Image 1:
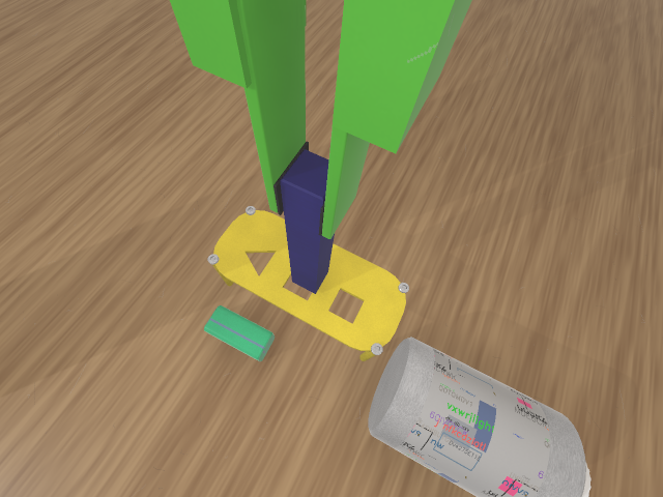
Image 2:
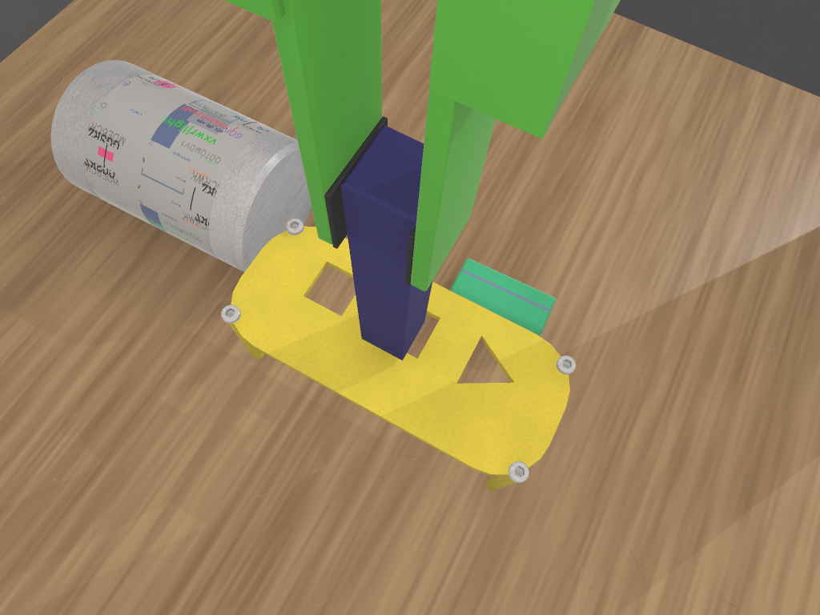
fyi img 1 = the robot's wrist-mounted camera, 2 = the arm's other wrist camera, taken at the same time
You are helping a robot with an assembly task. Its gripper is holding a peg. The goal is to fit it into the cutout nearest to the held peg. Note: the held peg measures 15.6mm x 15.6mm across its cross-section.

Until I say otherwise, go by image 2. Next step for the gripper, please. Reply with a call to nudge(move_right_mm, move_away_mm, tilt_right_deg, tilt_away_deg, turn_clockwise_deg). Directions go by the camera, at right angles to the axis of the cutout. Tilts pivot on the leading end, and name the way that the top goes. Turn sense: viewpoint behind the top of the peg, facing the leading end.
nudge(4.7, 2.5, 0, 2, 0)
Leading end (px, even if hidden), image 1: [310, 277]
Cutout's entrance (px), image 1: [302, 281]
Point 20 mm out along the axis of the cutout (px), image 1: [301, 269]
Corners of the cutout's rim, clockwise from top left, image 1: [296, 263], [321, 276], [307, 300], [282, 287]
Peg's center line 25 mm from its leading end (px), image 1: [310, 259]
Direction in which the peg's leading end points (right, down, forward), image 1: [-0.04, 0.45, 0.89]
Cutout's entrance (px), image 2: [407, 326]
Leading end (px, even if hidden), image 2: [393, 330]
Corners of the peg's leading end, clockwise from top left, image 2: [385, 303], [422, 323], [401, 358], [364, 338]
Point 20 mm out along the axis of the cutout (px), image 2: [409, 303]
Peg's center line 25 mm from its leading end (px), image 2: [394, 304]
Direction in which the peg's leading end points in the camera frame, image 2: [-0.04, 0.36, 0.93]
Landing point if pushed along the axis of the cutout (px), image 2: [393, 332]
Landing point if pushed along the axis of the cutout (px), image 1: [310, 278]
